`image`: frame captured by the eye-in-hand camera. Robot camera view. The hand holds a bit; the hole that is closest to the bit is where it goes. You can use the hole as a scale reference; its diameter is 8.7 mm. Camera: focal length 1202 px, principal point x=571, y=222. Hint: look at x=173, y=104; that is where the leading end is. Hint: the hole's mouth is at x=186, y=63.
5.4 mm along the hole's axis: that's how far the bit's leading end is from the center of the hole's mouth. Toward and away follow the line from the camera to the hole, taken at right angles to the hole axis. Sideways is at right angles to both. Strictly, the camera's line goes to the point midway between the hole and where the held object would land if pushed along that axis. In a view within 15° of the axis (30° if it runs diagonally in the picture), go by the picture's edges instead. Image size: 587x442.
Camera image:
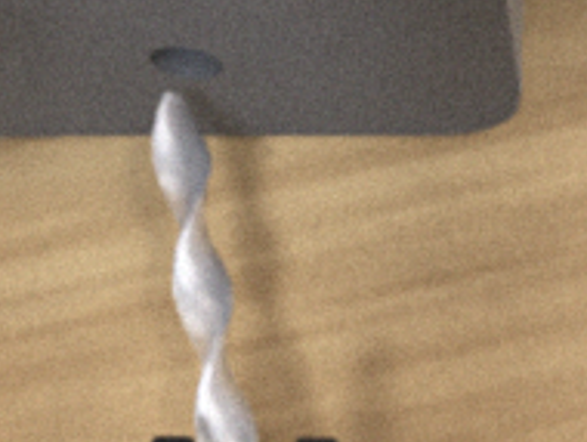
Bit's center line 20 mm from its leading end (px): x=198, y=256
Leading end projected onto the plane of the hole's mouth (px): x=178, y=65
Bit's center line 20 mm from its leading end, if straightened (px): x=153, y=260
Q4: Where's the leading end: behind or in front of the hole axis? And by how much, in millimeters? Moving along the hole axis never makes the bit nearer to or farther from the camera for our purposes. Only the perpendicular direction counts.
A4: Behind, 0.9 mm
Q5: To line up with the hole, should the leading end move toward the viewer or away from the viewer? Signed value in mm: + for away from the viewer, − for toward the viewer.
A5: -0.9
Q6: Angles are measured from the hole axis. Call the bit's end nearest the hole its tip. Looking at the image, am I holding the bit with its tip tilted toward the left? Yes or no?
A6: Yes
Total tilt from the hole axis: 15°
